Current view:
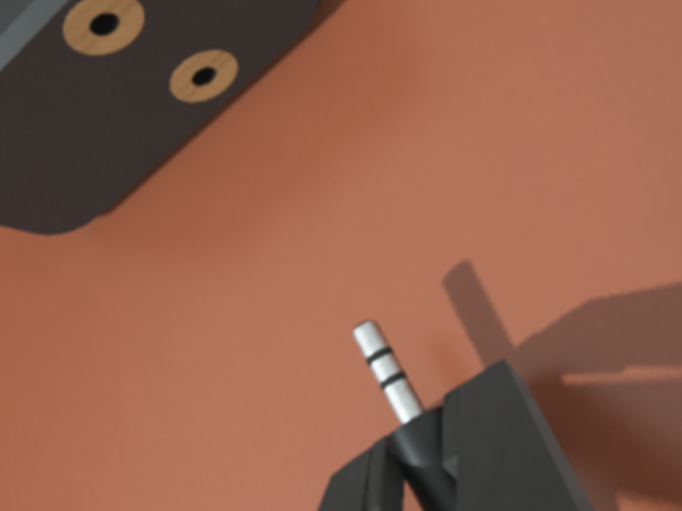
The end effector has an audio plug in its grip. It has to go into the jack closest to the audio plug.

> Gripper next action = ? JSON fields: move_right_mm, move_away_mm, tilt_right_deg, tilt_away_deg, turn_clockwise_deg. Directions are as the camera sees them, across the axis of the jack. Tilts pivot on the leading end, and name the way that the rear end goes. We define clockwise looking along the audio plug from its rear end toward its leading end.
{"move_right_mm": -2.7, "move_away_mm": 2.5, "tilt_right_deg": 0, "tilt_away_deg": -3, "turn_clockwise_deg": 0}
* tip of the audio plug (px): (362, 325)
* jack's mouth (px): (204, 76)
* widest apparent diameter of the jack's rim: 27 px
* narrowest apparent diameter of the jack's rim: 17 px
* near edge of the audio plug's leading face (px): (361, 322)
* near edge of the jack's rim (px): (199, 68)
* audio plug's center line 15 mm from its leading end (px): (420, 430)
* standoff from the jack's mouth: 43.3 mm
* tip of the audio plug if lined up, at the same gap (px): (346, 341)
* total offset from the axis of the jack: 3.7 mm
